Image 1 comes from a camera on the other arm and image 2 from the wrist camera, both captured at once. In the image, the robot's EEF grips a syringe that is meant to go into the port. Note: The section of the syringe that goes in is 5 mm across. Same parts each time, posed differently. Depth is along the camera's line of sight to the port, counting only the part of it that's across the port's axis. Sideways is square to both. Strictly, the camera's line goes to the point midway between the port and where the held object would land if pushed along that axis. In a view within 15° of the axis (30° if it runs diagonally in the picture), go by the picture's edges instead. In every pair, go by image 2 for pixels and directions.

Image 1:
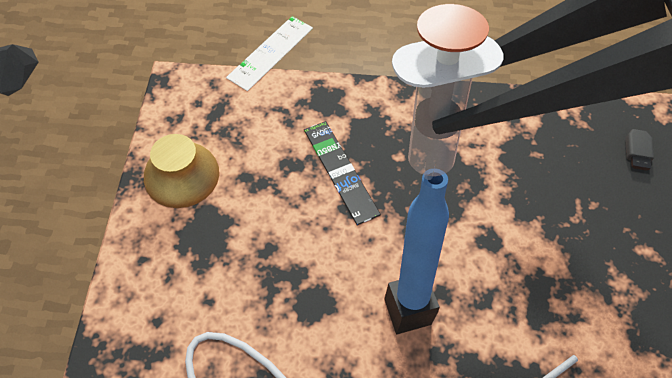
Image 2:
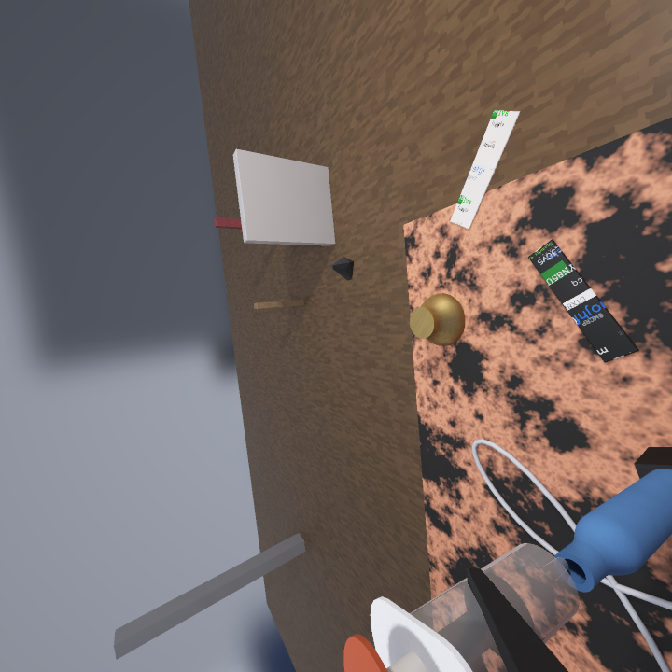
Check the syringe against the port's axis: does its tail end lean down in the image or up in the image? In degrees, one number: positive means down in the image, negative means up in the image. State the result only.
0.0
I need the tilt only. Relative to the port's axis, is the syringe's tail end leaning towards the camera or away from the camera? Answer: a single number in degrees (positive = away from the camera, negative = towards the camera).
0.6
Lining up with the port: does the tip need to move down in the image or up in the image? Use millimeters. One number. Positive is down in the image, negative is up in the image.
3.2
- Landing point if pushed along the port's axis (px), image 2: (562, 563)
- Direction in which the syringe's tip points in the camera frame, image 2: [0.87, -0.01, 0.49]

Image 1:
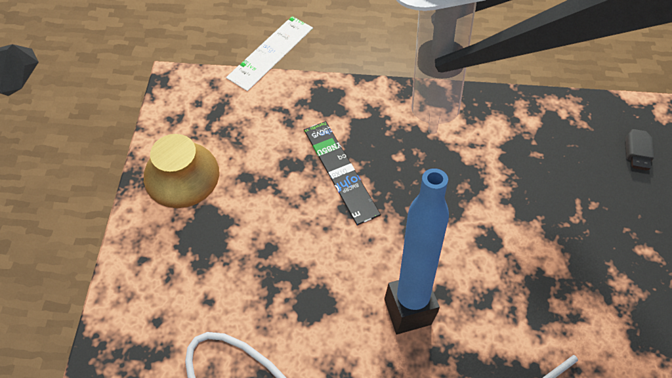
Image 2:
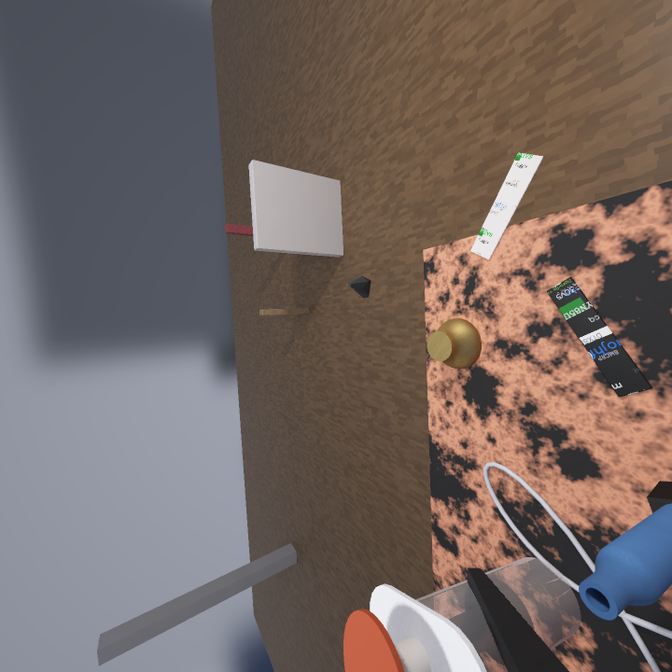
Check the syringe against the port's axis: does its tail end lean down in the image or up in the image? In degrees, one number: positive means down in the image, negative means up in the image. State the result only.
-3.2
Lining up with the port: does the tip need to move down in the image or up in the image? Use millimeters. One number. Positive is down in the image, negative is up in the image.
8.3
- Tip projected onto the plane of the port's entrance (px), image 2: (589, 565)
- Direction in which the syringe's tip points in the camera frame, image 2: [0.87, 0.13, 0.47]

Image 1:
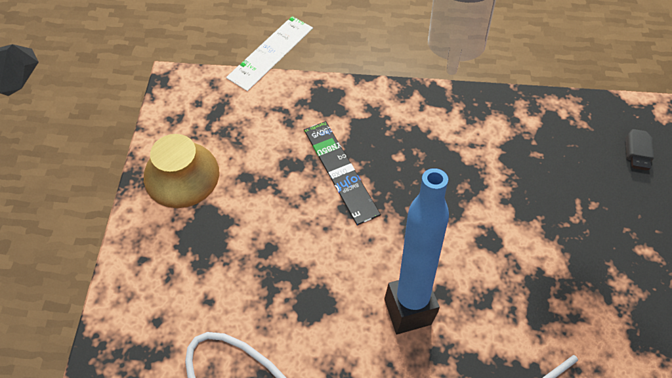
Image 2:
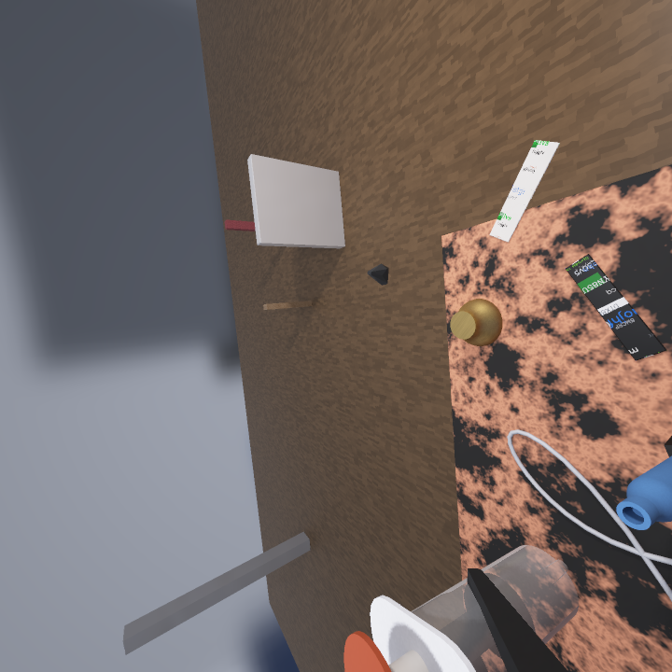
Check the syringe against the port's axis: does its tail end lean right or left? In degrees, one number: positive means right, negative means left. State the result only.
0.0
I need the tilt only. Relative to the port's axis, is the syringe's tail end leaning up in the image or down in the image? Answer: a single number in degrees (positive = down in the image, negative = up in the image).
-0.4
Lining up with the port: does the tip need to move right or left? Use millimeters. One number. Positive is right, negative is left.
1.4
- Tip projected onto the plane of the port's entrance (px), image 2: (629, 514)
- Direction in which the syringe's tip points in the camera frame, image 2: [0.87, 0.01, 0.50]

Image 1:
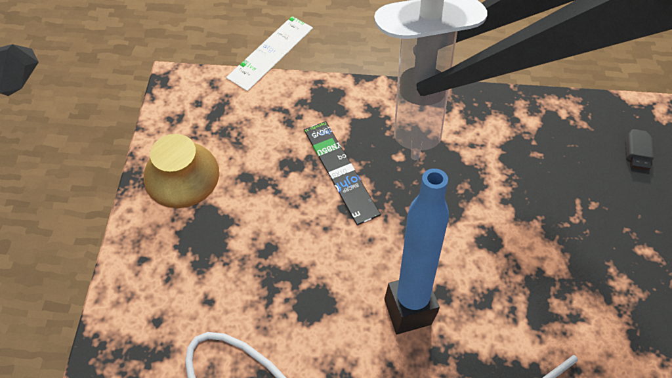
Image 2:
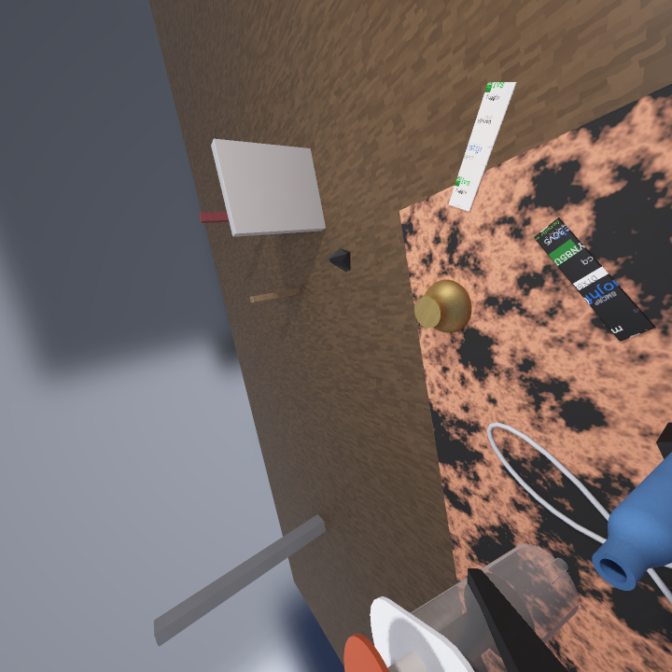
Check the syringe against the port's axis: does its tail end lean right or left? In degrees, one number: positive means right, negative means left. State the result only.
-3.0
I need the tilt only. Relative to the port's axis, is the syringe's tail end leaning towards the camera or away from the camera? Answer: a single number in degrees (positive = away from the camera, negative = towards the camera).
-5.7
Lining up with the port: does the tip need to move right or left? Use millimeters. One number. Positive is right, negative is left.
10.5
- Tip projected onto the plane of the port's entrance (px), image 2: (577, 547)
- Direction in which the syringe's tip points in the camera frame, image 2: [0.87, 0.00, 0.50]

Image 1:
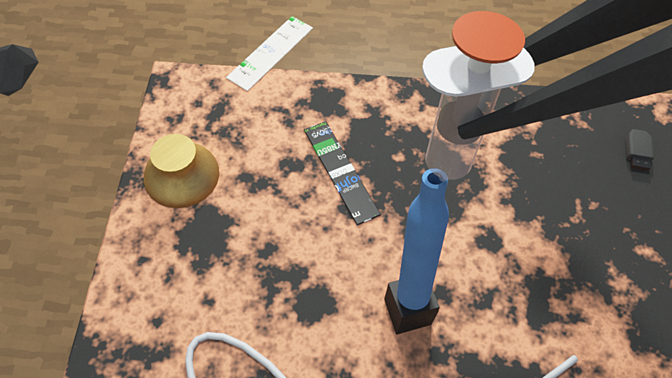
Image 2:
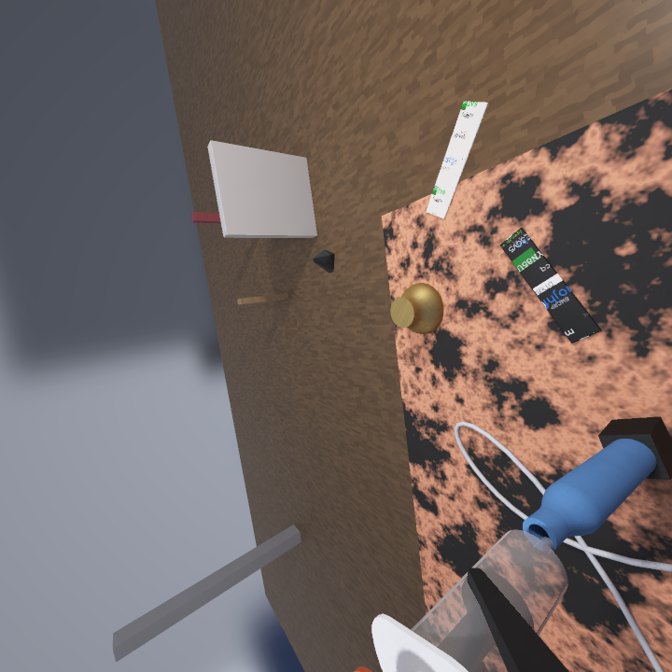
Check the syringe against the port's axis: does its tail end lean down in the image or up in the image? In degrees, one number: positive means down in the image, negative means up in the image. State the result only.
4.4
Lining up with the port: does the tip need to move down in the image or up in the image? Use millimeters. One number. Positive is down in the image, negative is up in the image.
-3.3
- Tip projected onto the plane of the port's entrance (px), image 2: (549, 541)
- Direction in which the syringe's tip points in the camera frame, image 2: [0.81, -0.11, 0.57]

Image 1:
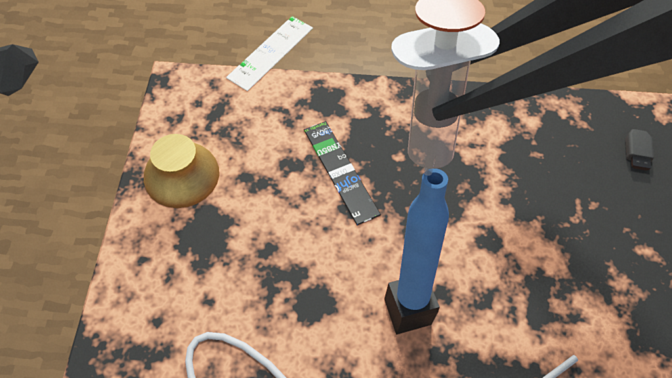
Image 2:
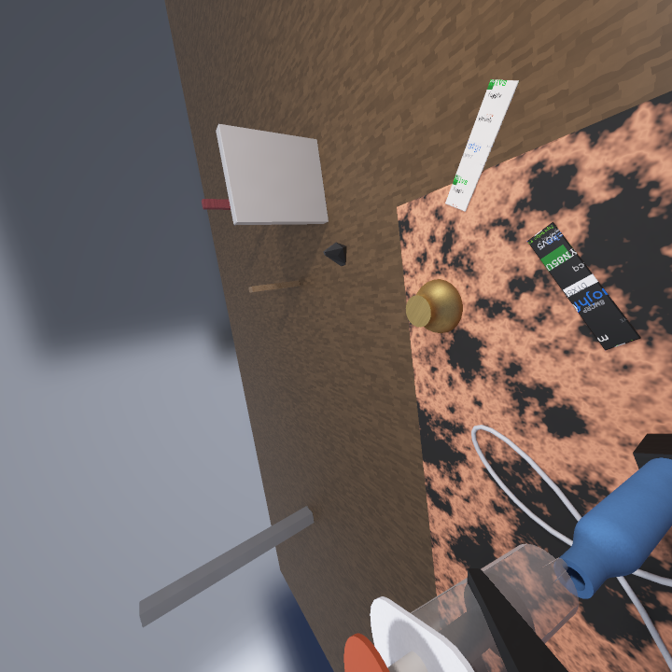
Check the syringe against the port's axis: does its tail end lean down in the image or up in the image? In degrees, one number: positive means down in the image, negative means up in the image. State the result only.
-2.3
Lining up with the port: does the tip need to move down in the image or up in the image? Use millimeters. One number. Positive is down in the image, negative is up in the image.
4.5
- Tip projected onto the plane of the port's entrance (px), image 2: (562, 563)
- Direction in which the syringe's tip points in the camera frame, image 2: [0.87, 0.00, 0.50]
